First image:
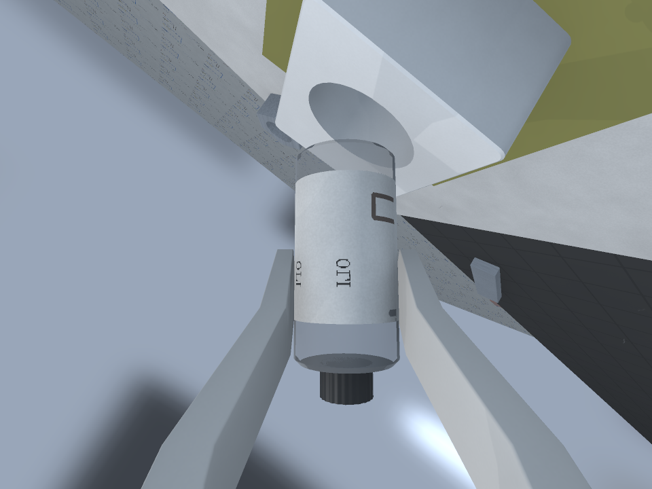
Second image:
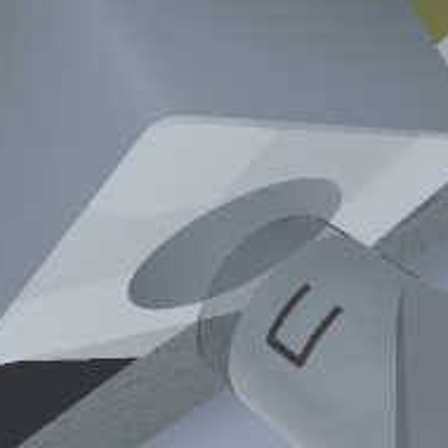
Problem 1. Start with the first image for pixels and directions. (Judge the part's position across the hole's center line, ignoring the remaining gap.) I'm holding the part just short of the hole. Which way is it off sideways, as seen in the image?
Right.
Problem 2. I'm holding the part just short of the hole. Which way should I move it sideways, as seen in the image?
Left.
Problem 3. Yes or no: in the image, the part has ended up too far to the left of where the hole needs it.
No
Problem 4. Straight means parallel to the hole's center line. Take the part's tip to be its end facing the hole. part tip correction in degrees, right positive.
32
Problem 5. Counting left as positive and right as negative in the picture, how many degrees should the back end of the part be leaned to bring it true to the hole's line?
32°
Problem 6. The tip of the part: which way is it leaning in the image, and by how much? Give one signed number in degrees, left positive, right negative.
32°
